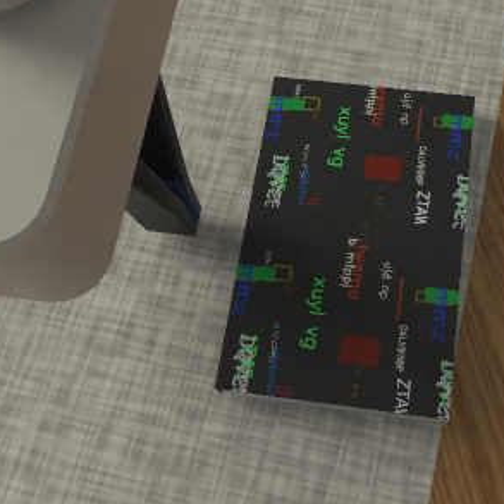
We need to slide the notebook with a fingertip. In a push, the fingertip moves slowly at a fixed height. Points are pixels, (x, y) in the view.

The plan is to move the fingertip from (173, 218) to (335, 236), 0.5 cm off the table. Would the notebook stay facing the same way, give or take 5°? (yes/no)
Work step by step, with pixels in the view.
In the view, it goes mostly right.
The center of mass is at (353, 237).
The push's line passes through the center of mass.
Pushing right, through the center of mass, slides it with almost no turn.
Answer: yes
